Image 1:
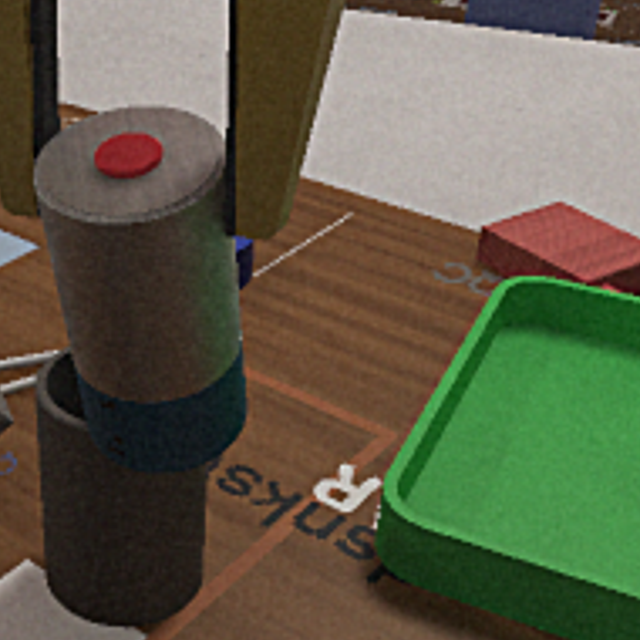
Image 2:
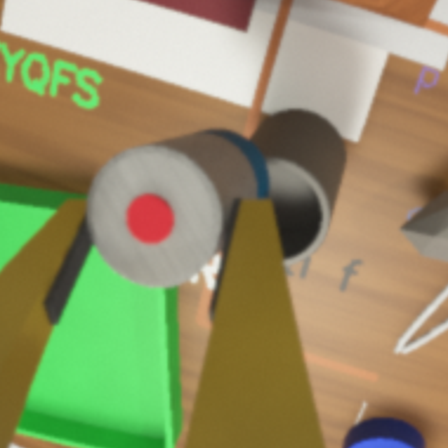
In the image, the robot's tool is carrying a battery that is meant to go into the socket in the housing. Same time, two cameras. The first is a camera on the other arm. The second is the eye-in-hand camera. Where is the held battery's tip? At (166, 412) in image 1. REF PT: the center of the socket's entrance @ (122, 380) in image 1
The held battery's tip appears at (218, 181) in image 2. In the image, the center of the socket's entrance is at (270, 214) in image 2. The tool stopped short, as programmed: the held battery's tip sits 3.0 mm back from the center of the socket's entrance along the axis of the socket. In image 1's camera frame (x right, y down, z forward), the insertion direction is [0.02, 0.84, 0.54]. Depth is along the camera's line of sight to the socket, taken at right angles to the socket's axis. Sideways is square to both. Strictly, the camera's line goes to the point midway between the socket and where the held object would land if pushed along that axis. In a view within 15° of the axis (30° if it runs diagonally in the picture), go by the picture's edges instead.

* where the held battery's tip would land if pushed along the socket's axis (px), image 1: (166, 427)
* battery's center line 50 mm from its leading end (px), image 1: (129, 159)
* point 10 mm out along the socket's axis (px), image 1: (122, 331)

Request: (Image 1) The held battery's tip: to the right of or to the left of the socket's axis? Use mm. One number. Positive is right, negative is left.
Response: 7

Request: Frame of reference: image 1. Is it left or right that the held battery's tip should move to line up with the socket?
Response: left
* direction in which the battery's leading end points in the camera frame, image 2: [0.06, -0.15, 0.99]
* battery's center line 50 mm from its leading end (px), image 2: (151, 218)
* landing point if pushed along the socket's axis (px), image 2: (221, 176)

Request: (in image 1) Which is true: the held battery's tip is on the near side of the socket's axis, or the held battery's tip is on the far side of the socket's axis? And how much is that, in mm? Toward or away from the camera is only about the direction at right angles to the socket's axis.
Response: near side, 14 mm

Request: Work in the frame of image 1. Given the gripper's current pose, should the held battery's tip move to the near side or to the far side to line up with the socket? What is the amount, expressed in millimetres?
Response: far side, 14 mm

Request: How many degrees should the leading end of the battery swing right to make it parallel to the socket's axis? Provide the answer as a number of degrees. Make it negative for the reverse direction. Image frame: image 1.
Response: -7

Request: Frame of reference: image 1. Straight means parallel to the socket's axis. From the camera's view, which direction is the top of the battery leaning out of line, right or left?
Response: Left
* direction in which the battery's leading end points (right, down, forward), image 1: [0.14, 0.70, 0.70]

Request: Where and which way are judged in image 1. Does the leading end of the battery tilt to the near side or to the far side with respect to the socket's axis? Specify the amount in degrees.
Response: far side, 12 degrees

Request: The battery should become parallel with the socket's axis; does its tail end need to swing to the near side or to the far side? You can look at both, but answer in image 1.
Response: far side
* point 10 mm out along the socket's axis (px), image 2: (262, 231)
